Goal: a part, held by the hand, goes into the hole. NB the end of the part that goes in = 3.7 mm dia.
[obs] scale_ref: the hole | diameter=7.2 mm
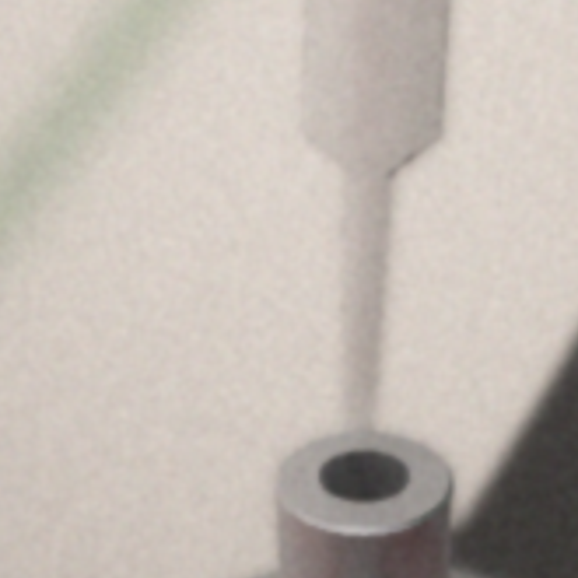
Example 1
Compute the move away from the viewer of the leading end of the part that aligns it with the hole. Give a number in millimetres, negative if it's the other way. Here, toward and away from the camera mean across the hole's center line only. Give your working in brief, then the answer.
Tip at (357, 421), hole at (364, 475)
Gap along the axis ≈ 3.5 mm
Pushed straight in, it lands at (357, 456)
Its miss has a component of 18.7 px away from the viewer
Scale that way ≈ 7.18 px/mm
Offset = 18.7 / 7.18 = 2.6 mm
Answer: -2.6
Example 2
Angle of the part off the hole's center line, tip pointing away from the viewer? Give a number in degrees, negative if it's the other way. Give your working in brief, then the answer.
Tip at (357, 421)
30 mm back along its center line: (374, 59)
If it were straight, that would be at (356, 53)
The difference has a component of 5.3 px toward the viewer
At about 3.64 px/mm, that's 5.3 / 3.64 = 1.5 mm
Its back end leans asin(1.5 / 30) = 3° that way, so its tip points away from the viewer
Answer: 3
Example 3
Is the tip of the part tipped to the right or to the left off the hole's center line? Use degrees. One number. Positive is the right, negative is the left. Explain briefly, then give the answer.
Tip at (357, 421)
30 mm back along its center line: (374, 59)
If it were straight, that would be at (356, 53)
The difference has a component of 17.7 px to the right
At about 14.57 px/mm, that's 17.7 / 14.57 = 1.2 mm
Its back end leans asin(1.2 / 30) = 2° that way, so its tip points to the left
Answer: -2
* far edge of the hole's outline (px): (364, 450)
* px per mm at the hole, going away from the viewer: 7.4
